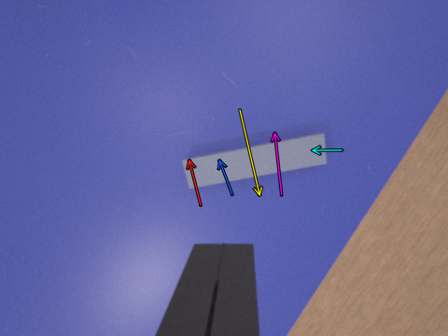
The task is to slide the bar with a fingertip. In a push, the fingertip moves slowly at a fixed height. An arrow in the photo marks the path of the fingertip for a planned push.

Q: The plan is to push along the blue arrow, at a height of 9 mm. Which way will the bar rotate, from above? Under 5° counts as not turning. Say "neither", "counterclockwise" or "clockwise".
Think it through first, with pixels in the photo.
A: The push goes from [232, 194] to [219, 160].
In the photo, it goes mostly up.
The center of mass is at [254, 160].
The push's line passes left of the center of mass.
Pushing up, left of the center of mass, turns it clockwise.
Answer: clockwise
